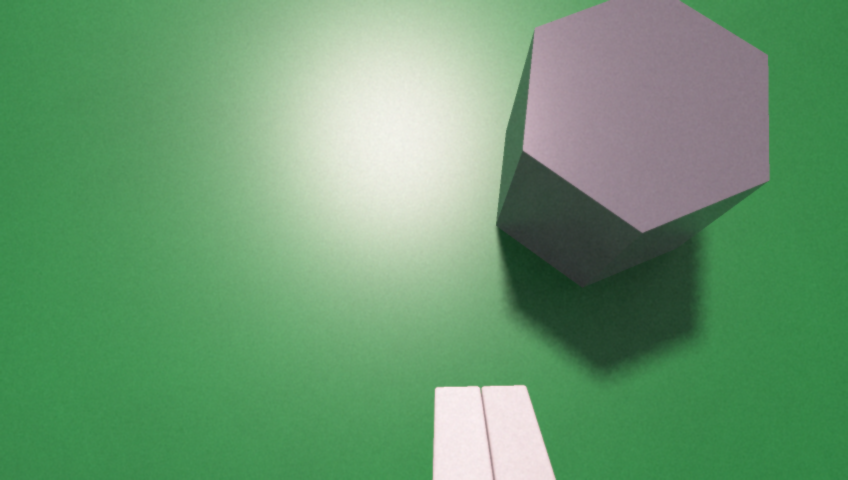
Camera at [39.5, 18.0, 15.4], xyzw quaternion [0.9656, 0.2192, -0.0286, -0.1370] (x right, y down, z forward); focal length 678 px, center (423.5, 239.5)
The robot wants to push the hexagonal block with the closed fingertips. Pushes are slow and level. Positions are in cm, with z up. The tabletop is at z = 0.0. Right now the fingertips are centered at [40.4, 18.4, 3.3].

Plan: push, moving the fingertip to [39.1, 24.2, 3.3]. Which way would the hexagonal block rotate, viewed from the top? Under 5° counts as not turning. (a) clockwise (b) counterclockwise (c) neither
a

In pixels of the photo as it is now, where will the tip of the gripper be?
[544, 126]

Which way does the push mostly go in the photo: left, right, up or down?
up

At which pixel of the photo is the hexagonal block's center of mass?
[614, 151]
